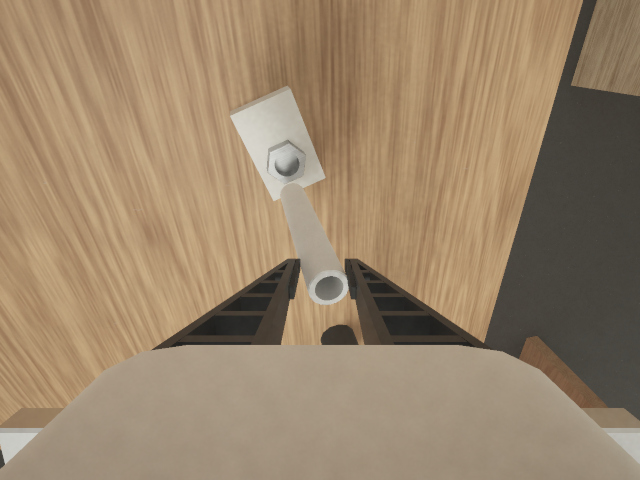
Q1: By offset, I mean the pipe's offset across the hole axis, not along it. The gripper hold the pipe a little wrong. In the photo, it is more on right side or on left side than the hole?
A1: Left side
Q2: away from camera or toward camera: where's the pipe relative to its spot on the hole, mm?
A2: away from camera, 12 mm
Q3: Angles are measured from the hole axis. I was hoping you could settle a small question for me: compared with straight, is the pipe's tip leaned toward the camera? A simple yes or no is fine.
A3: No
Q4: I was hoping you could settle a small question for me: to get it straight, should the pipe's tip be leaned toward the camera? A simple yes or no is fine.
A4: Yes
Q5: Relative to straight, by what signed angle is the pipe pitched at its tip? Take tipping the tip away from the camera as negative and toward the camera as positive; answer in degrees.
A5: -3°
